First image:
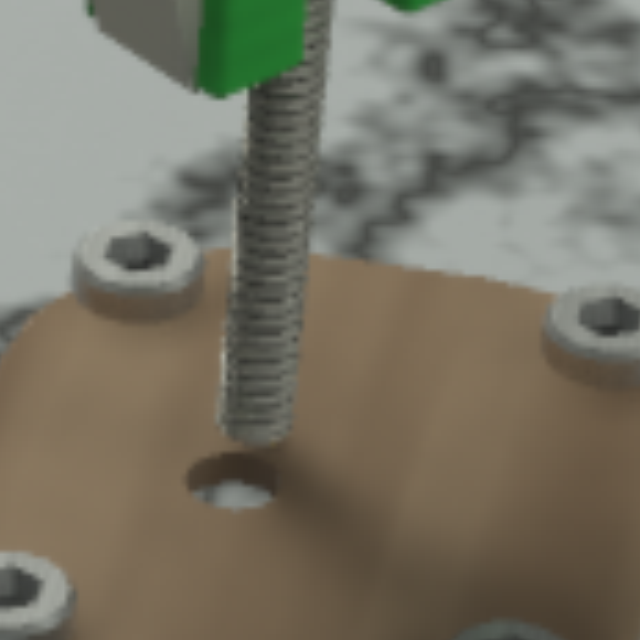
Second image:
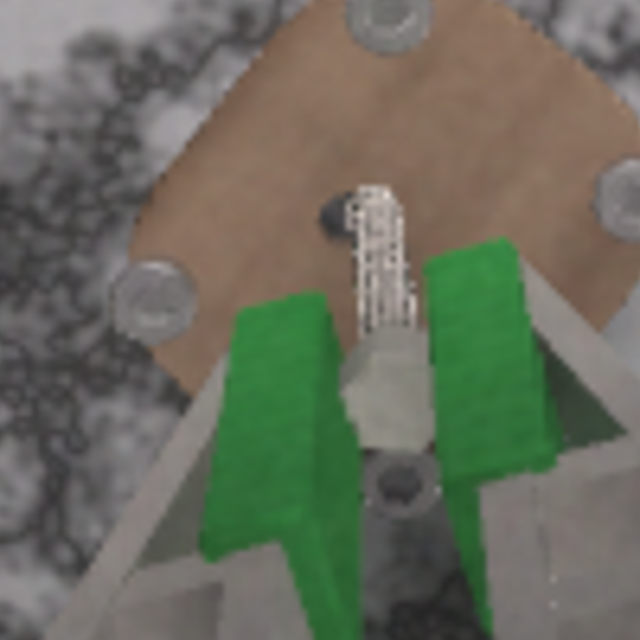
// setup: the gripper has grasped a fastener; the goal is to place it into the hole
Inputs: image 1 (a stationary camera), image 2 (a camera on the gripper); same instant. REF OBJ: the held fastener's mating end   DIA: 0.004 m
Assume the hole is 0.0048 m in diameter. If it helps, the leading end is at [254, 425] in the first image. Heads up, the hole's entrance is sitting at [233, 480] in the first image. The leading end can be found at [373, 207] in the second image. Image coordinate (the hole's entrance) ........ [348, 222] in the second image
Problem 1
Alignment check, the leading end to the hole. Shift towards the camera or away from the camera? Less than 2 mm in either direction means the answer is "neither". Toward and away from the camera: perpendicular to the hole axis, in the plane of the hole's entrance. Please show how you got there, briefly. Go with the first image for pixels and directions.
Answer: The first image: leading end at [254, 425], hole at [233, 480]
The second image: leading end at [373, 207], hole at [348, 222]
Let g be the gap along the axis, d the offset away from the first image's camera, and s the offset to the right in the first image
s ≈ 0.9 mm
In the first image it looks 2.8 mm out along the axis: 0.81 g + 0.58 d = 2.8
In the second image it looks -1.3 mm out along the axis: 0.4 g - 0.85 d + 0.36 s = -1.3
Solving: g = 1.6 mm, d = 2.6 mm
Final answer: towards
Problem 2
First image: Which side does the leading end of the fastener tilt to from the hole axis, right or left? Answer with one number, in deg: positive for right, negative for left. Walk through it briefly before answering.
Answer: Leading end at [254, 425]
20 mm back along its center line: [286, 83]
If it were straight, that would be at [264, 91]
The difference has a component of 22.0 px right
At about 20.46 px/mm, that's 22.0 / 20.46 = 1.1 mm
Its rear end leans asin(1.1 / 20) = 3° that way, so its leading end points left
Final answer: -3
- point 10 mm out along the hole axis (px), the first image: [238, 316]
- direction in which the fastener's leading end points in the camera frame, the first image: [-0.11, 0.85, 0.52]
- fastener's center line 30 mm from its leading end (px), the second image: [398, 397]
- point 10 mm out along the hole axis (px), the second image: [343, 277]
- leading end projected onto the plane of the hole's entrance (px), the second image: [374, 199]
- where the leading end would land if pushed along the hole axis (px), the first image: [253, 450]
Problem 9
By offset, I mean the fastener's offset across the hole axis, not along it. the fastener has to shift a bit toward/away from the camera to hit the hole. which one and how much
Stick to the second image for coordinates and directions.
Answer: away, 2.1 mm
